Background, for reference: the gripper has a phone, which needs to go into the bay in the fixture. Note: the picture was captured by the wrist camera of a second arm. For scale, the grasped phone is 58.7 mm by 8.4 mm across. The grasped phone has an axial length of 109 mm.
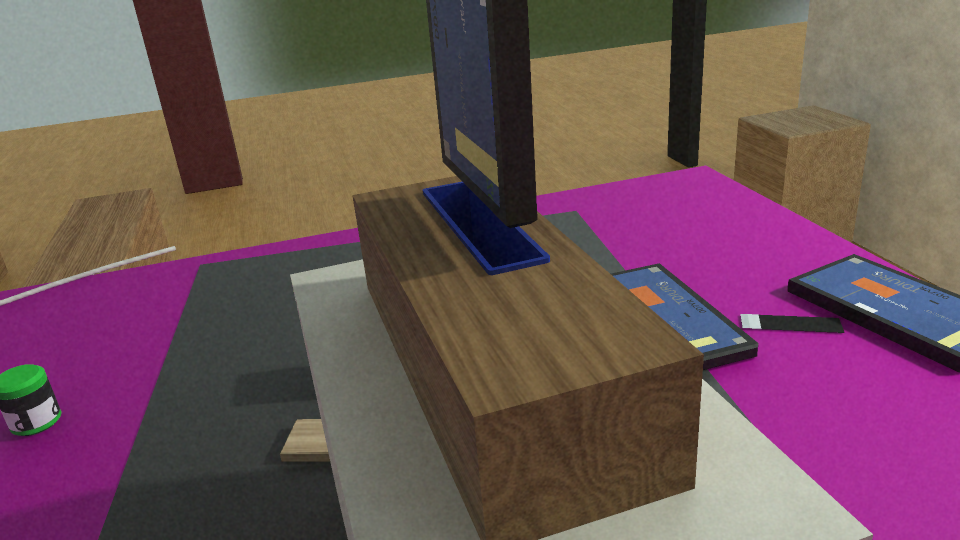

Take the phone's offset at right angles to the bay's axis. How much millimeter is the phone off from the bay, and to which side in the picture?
2.5 mm to the right
